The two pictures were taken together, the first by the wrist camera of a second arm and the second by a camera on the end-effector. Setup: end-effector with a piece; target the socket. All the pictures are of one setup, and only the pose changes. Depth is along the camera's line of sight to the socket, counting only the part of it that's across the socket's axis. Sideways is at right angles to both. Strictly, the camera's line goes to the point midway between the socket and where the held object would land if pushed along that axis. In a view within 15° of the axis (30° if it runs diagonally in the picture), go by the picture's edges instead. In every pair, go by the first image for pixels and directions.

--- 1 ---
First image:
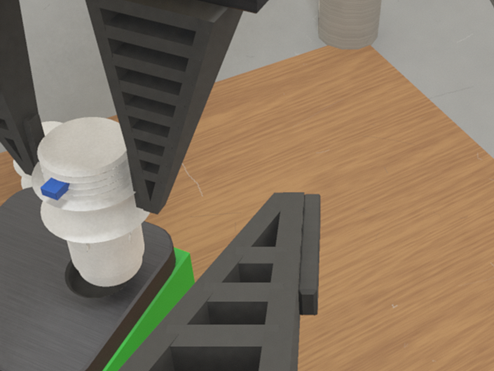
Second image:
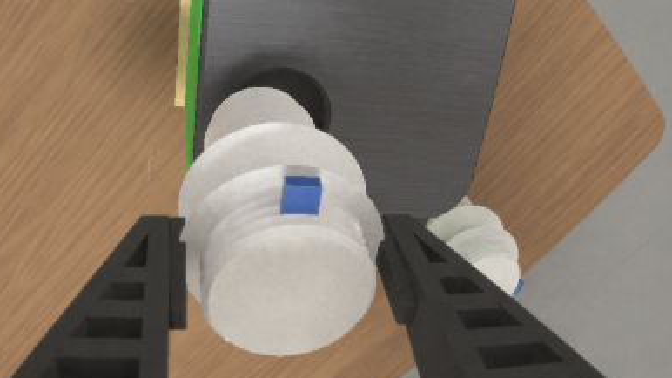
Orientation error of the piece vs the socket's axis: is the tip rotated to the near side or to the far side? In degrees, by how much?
Near side, 2 degrees
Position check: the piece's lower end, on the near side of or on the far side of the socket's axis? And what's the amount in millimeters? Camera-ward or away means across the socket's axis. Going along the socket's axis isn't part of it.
Near side, 4 mm
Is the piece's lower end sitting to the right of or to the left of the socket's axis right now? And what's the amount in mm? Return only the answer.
Right, 4 mm
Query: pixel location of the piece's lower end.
(111, 263)
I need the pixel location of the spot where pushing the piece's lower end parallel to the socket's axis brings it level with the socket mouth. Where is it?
(114, 274)

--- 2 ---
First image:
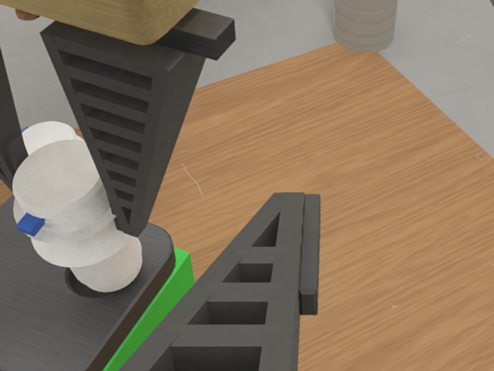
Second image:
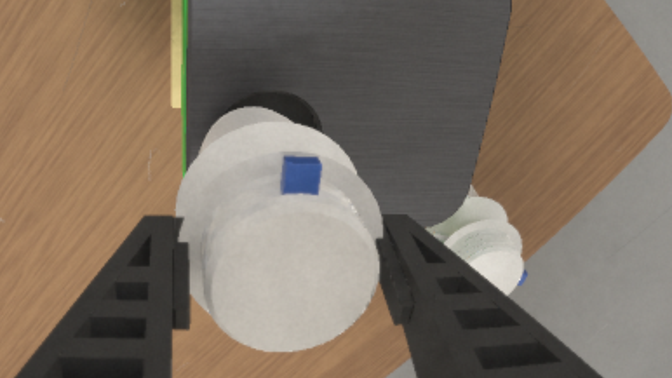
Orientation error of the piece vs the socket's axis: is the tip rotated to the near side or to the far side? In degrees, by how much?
Far side, 5 degrees
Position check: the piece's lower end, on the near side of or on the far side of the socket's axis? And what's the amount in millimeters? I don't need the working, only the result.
Near side, 2 mm
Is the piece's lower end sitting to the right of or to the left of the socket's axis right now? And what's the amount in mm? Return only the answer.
Right, 4 mm
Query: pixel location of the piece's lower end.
(112, 266)
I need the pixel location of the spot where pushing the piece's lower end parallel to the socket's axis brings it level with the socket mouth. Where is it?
(113, 270)

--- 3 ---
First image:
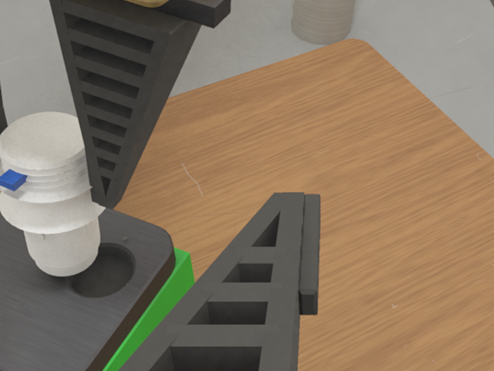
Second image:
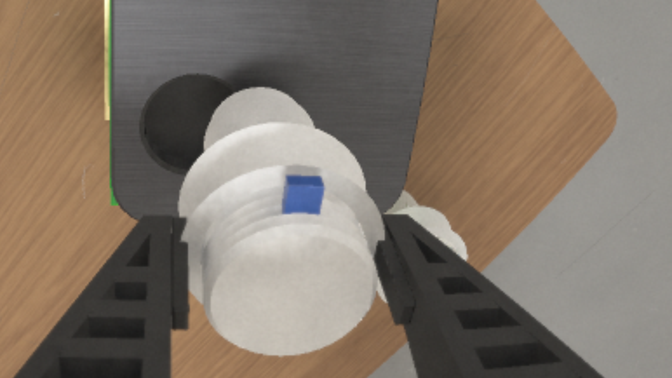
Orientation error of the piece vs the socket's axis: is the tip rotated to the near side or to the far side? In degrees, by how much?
Near side, 1 degree
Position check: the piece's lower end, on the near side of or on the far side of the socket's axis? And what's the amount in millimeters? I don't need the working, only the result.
Far side, 10 mm
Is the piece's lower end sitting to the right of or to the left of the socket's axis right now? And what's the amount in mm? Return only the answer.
Left, 9 mm
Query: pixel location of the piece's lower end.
(66, 254)
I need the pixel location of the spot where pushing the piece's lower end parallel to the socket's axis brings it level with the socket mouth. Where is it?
(68, 258)
